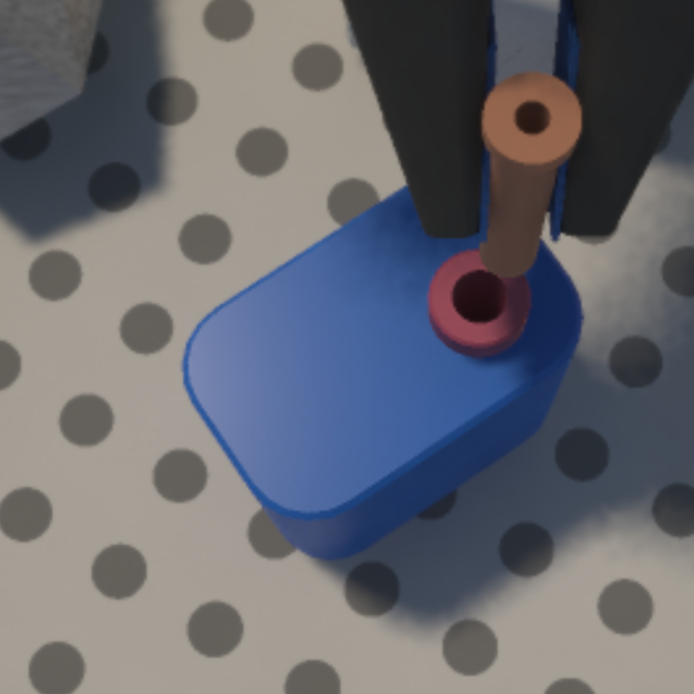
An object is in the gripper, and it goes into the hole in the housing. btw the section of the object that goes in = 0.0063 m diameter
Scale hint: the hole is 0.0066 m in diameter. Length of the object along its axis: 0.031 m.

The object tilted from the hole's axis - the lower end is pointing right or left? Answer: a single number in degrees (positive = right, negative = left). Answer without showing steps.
0

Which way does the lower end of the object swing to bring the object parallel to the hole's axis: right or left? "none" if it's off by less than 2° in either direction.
none

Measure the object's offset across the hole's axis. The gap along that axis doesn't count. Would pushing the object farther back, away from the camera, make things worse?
Yes

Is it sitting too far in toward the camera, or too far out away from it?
Too far out away from it

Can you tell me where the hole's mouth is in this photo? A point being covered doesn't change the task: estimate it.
(479, 296)

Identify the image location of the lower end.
(508, 250)

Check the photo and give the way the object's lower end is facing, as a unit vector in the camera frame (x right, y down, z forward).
[0.00, 0.18, 0.98]

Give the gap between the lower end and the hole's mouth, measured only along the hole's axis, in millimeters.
10.6

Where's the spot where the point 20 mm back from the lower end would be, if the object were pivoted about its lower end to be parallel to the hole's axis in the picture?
(523, 173)
